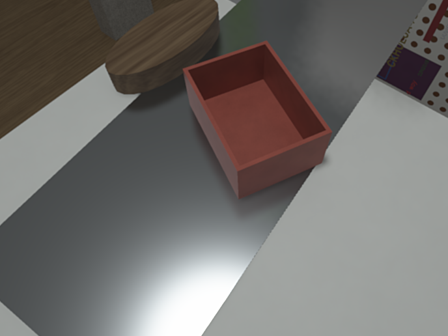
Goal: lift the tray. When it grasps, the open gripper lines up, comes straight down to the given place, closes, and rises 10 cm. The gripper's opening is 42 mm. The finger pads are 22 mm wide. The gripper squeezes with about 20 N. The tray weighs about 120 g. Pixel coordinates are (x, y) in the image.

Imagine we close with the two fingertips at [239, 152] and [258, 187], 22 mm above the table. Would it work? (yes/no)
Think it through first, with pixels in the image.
Way in: clear.
The fingers overlap it by 34 mm from their tips.
Width at the pads: 3 mm
Once gripped, the pads press on it head-on.
Weight: about 120 g
Center of mass: [253, 120], 69 mm horizontally from the middle of where it's gripped
The pads can hold that.
Answer: yes
